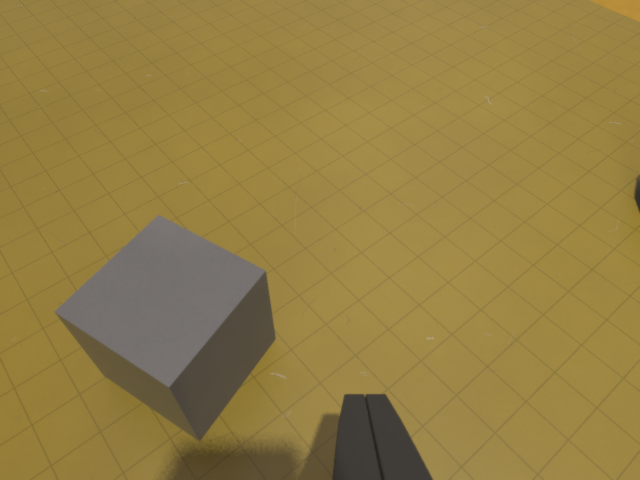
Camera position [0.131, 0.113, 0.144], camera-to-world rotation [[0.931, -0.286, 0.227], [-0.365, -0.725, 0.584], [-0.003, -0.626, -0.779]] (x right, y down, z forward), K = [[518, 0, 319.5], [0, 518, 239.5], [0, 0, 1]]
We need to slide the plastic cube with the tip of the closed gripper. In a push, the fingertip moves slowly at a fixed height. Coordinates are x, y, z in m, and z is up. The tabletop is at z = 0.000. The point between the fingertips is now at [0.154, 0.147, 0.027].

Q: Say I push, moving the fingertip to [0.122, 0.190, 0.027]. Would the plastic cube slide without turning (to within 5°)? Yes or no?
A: Yes

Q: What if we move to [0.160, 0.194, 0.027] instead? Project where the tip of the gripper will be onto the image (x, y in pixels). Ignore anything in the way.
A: [311, 263]

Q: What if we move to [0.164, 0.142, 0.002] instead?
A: [400, 462]
